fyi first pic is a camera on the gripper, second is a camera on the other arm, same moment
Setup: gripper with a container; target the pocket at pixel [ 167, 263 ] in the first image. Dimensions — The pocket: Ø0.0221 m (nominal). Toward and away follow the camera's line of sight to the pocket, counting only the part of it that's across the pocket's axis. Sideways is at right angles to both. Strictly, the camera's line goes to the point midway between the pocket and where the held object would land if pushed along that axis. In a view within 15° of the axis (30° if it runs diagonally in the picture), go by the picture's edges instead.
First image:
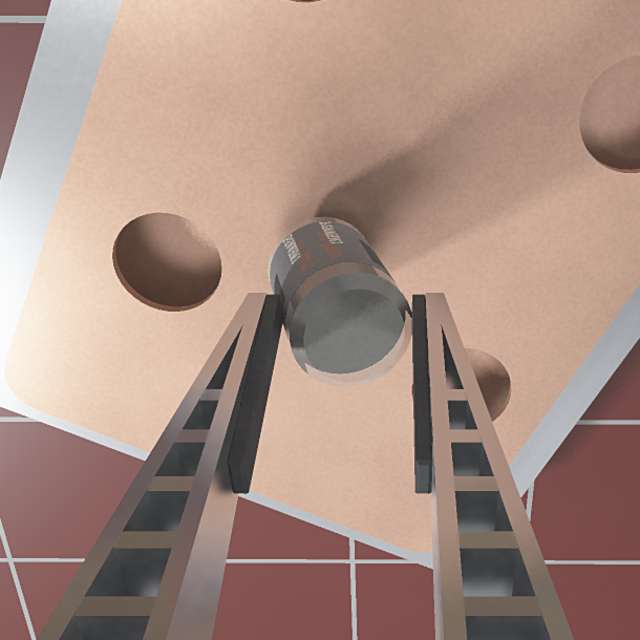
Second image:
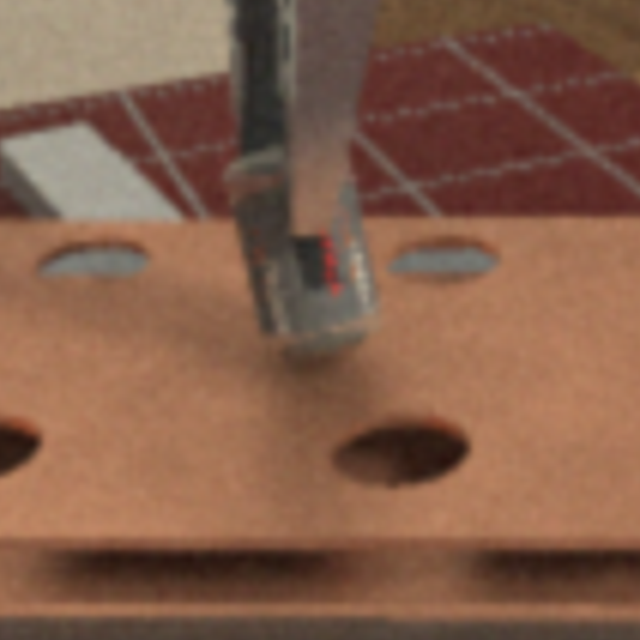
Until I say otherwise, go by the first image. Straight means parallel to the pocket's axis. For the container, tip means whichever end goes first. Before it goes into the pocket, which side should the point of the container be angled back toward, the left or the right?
It should be angled back toward the right.

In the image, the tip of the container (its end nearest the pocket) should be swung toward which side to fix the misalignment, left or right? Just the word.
right

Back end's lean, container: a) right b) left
a

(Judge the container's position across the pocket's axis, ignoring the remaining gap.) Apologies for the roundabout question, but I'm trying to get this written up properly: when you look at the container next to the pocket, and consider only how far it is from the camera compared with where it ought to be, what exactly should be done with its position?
Move it farther from the camera

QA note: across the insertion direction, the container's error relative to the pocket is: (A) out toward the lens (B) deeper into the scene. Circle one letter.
A

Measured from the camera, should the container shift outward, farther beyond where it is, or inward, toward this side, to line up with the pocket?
Outward

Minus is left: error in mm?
27.4 mm

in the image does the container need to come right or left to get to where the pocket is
left

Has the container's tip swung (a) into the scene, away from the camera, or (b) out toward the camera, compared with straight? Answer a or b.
a
